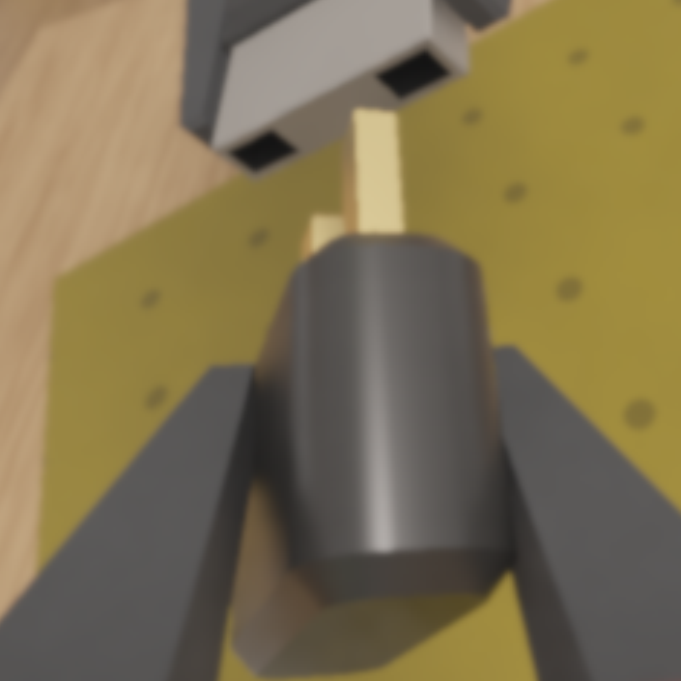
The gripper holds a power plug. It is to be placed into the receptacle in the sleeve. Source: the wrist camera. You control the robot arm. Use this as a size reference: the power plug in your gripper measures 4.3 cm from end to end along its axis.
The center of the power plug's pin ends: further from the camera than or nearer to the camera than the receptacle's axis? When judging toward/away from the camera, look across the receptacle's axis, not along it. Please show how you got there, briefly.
Tip at x=344, y=179, receptacle at x=335, y=114
Gap along the axis ≈ 7.5 mm
Pushed straight in, it lands at x=349, y=127
Its miss has a component of 12.1 px further from the camera
Scale that way ≈ 5.86 px/mm
Offset = 12.1 / 5.86 = 2.1 mm
Answer: further

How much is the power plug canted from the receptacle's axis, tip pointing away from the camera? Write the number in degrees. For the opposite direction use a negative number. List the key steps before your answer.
If it were straight, the power plug would be seen about 52° from end-on
It's seen about 60° from end-on
Its rear end leans 60 - 52 = 8° further from the camera, so its tip points nearer to the camera
Answer: -8

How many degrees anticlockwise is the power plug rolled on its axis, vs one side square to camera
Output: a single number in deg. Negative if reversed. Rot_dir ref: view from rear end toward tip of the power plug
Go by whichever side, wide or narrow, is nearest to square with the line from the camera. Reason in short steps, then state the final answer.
Across its tip, its midline runs from x=326, y=178 to x=362, y=180
Square to the camera, that would run from x=326, y=180 to x=363, y=178
So it's rolled about 13° clockwise
Answer: -13

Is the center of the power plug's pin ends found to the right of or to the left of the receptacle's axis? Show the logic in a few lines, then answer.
Tip at x=344, y=179, receptacle at x=335, y=114
Gap along the axis ≈ 7.5 mm
Pushed straight in, it lands at x=349, y=127
Its miss has a component of 15.0 px to the right
Scale that way ≈ 8.77 px/mm
Offset = 15.0 / 8.77 = 1.7 mm
Answer: right

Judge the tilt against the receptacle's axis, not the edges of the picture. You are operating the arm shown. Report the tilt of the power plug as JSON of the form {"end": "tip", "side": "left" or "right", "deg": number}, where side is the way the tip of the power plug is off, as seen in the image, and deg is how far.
{"end": "tip", "side": "left", "deg": 6}

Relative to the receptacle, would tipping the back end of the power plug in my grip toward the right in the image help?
No

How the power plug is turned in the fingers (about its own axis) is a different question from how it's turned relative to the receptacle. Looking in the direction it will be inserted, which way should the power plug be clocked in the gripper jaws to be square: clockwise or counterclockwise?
Counterclockwise

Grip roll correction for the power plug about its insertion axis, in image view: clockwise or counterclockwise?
counterclockwise

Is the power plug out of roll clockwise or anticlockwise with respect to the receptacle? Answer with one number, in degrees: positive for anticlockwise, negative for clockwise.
39

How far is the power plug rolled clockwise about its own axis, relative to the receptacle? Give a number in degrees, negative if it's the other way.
-39

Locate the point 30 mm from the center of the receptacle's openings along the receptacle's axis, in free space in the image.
x=310, y=361

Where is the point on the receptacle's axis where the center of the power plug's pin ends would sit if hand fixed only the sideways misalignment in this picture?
x=330, y=166

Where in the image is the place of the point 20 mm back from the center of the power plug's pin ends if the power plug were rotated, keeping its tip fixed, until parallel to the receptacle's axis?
x=330, y=348
